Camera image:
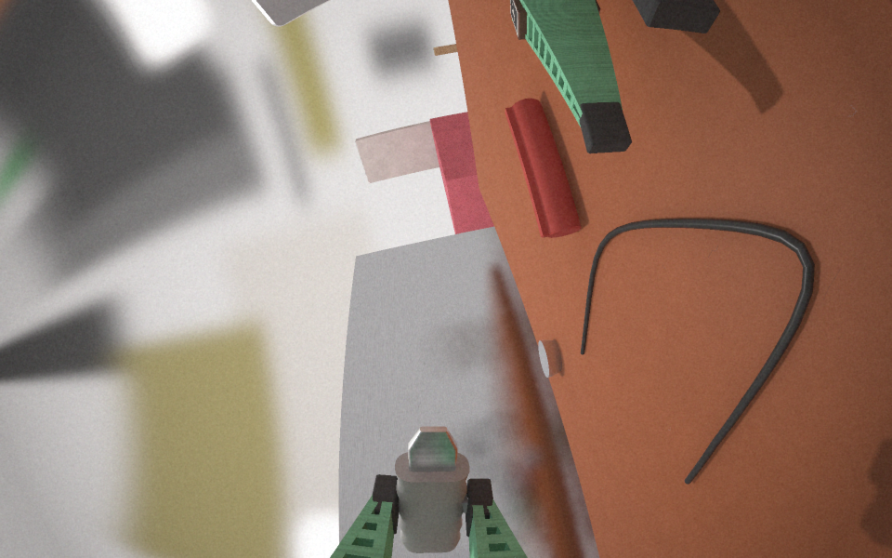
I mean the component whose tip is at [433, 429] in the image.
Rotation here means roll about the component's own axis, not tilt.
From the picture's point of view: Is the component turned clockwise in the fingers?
No
